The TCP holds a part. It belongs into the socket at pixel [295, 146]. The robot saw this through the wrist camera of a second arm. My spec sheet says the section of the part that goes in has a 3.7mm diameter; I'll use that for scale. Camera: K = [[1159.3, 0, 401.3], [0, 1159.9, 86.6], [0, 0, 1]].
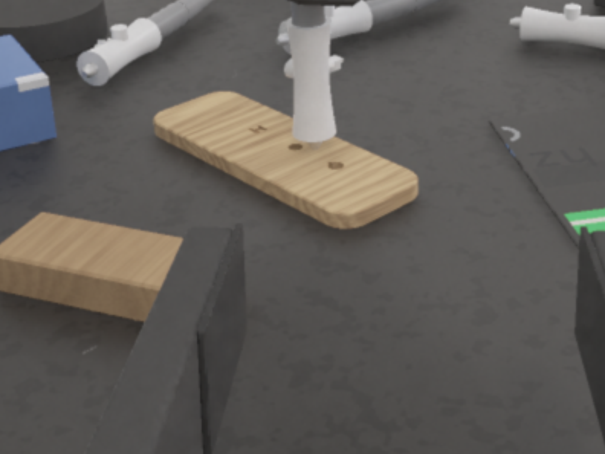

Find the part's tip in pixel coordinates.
[315, 148]
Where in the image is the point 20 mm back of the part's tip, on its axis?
[311, 75]
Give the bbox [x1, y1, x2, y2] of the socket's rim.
[287, 143, 303, 150]
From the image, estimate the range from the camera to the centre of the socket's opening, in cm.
29.7 cm
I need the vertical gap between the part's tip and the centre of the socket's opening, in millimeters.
0.7
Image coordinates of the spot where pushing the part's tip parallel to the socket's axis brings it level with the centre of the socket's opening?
[315, 151]
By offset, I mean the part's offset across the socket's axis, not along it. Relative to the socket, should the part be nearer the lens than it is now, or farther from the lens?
Farther
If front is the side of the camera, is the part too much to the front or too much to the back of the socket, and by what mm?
Too much to the front, 3.0 mm.
